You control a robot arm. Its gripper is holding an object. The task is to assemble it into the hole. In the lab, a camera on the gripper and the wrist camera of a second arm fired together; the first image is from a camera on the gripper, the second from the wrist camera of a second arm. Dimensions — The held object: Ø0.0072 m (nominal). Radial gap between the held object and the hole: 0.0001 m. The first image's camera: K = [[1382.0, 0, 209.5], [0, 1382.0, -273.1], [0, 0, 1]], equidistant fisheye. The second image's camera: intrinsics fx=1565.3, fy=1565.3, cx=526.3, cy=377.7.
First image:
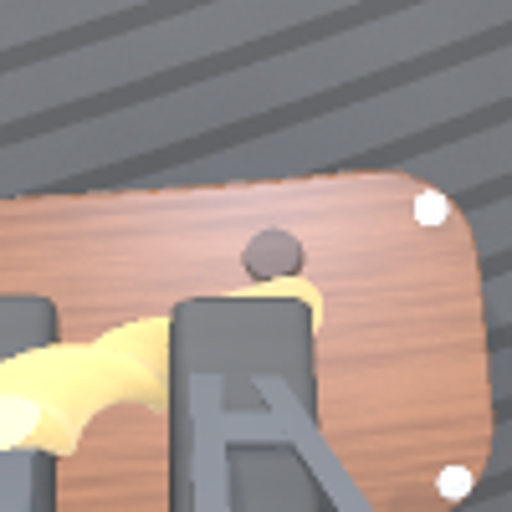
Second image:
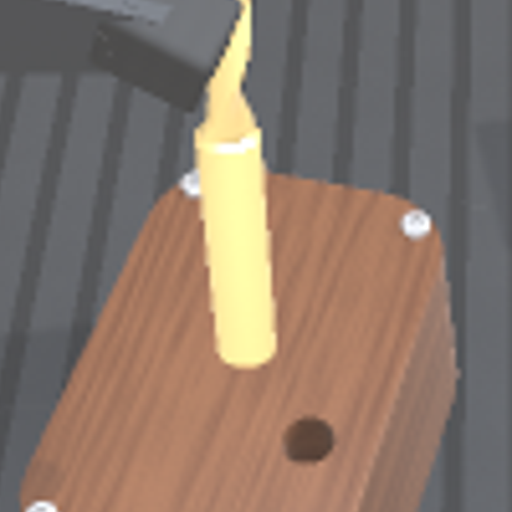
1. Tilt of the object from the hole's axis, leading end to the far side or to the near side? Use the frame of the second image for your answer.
Near side
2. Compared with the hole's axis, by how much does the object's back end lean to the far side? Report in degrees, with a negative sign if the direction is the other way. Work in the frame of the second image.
12
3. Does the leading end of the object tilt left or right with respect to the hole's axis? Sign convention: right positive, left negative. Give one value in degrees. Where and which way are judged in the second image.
-9
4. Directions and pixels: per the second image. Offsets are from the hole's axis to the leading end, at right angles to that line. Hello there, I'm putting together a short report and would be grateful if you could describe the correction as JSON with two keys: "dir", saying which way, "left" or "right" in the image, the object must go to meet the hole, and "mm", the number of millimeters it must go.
{"dir": "right", "mm": 4.2}
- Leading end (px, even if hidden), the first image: (291, 308)
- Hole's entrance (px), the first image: (273, 258)
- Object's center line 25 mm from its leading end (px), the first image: (225, 335)
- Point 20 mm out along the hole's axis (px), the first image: (275, 269)
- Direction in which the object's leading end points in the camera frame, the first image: [0.29, 0.30, 0.91]
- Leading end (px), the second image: (247, 351)
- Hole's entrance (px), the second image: (308, 440)
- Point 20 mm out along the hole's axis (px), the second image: (285, 360)
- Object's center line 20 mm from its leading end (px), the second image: (235, 223)
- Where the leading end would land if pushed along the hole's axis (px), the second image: (276, 442)
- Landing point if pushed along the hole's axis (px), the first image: (287, 290)
